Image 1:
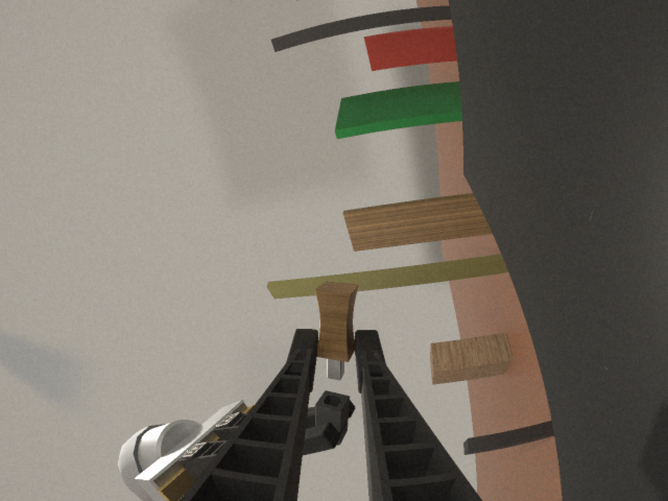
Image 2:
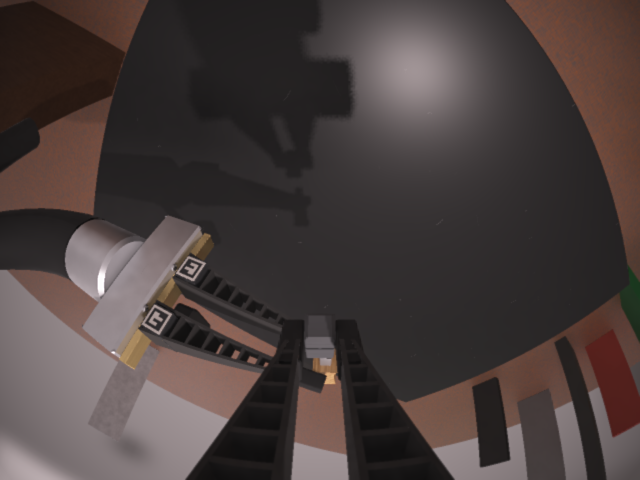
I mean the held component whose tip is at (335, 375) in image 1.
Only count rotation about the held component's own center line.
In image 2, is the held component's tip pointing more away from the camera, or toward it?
Toward
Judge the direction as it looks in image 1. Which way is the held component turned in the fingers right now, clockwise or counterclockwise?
Clockwise
